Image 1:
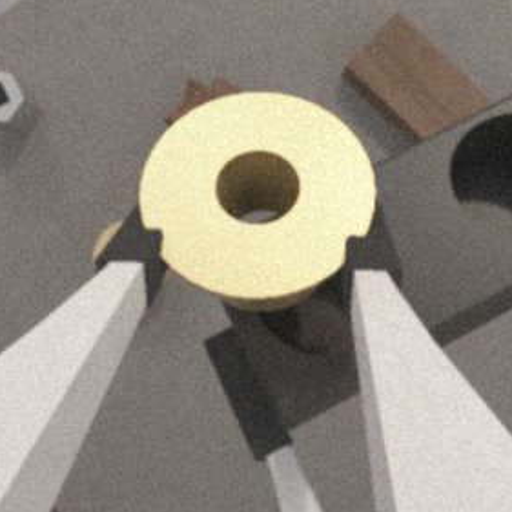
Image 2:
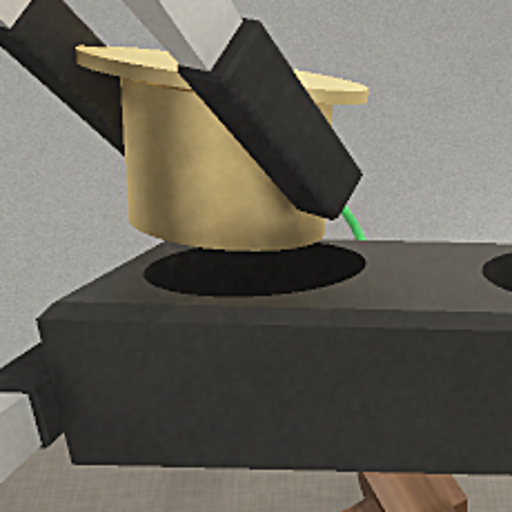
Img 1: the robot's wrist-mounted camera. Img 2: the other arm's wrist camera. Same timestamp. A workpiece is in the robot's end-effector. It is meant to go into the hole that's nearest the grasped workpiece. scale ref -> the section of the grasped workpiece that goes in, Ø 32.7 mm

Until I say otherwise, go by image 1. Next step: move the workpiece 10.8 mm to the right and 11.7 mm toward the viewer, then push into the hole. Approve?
Not yet. Swing the workpiece's tail end 7° to the left, pivoting on its leading end. Then make that move, and push it straight in.
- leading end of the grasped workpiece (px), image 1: [263, 242]
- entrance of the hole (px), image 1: [324, 279]
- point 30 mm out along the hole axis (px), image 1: [314, 227]
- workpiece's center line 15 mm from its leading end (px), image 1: [260, 212]
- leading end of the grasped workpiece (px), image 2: [230, 223]
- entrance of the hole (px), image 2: [259, 264]
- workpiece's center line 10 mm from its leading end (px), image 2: [231, 166]
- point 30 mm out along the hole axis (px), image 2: [237, 62]
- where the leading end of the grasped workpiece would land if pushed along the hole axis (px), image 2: [233, 244]
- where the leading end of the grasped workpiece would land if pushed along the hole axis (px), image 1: [265, 248]
